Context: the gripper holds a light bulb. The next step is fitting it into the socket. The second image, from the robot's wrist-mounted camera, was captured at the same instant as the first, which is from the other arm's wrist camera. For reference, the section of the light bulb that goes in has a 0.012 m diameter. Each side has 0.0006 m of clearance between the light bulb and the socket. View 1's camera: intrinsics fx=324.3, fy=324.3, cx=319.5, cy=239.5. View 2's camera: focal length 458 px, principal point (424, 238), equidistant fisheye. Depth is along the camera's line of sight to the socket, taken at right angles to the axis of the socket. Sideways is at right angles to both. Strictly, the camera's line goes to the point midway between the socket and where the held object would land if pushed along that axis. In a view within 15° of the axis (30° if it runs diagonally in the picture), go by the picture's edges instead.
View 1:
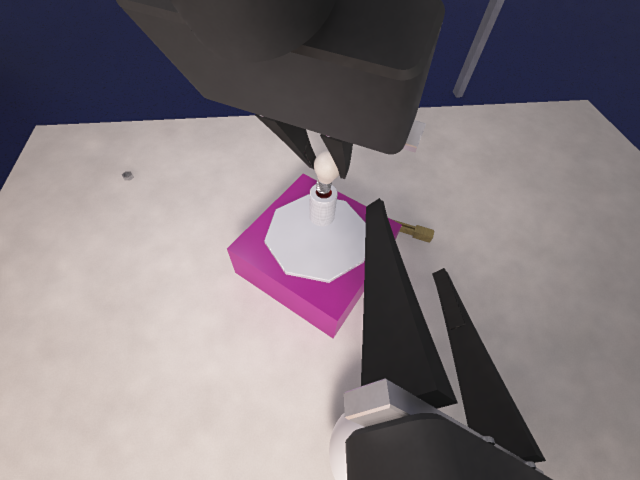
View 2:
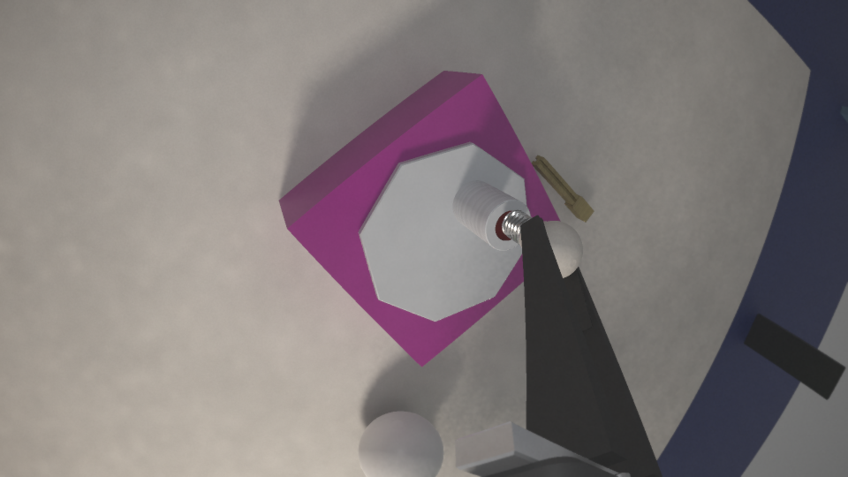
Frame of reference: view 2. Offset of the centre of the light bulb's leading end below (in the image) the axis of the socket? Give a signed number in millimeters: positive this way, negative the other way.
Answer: -2.0
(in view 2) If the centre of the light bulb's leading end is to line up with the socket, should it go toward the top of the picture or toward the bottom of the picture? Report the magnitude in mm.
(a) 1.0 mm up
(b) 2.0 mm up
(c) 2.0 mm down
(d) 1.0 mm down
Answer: c
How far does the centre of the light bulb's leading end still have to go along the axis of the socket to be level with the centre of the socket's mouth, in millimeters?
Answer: 2.5 mm
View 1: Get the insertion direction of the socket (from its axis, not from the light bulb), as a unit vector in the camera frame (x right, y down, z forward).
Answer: [-0.05, 0.56, 0.83]
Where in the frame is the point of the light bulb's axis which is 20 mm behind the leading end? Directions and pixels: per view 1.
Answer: (327, 170)
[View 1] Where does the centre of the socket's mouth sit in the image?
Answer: (323, 192)
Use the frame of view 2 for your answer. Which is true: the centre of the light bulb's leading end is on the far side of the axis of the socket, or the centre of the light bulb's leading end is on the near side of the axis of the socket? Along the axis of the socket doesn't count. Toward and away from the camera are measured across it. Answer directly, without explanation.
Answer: near side
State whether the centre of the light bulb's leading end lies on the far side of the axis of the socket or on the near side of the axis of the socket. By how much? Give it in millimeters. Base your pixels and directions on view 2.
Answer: 1.2 mm to the near side
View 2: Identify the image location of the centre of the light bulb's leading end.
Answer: (513, 222)
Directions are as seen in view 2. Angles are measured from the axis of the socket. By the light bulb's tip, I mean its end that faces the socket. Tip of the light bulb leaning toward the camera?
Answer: Yes
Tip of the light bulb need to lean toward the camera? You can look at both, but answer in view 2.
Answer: No
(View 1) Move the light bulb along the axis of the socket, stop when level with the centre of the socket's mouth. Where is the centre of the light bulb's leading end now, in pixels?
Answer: (322, 190)
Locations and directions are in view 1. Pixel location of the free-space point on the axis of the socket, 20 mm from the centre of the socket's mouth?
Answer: (325, 174)
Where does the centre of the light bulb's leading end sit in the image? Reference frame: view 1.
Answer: (323, 188)
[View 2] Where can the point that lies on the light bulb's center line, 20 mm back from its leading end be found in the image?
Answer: (544, 243)
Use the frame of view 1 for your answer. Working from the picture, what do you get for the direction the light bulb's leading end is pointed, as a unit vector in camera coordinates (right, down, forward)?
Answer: [-0.15, 0.52, 0.84]
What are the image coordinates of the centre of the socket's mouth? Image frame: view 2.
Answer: (509, 225)
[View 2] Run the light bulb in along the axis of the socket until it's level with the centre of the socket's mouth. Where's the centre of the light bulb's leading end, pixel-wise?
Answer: (509, 220)
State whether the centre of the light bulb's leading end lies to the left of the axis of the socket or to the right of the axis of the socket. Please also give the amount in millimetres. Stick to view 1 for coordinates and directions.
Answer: 0.9 mm left
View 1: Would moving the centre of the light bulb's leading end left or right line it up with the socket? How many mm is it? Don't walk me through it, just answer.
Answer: 0.9 mm right
